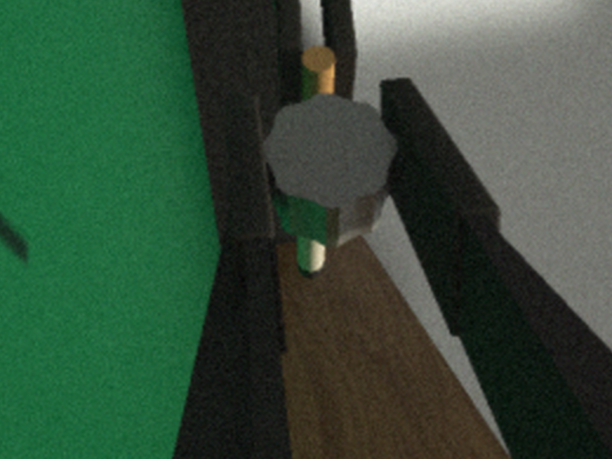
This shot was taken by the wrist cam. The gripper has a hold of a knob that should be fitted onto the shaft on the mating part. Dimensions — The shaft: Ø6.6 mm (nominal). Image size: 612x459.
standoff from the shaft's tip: 2 mm
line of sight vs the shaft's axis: 37°
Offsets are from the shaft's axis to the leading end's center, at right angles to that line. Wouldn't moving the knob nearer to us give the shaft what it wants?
No
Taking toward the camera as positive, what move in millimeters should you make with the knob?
-31 mm
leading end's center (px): (328, 191)
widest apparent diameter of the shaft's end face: 33 px
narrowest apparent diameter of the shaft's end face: 26 px
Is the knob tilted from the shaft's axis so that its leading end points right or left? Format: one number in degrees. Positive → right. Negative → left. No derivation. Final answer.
2
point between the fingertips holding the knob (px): (320, 135)
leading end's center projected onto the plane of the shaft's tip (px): (327, 197)
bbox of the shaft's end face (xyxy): [302, 45, 334, 71]
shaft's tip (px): (318, 58)
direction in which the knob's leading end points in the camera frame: [0.09, 0.58, 0.81]
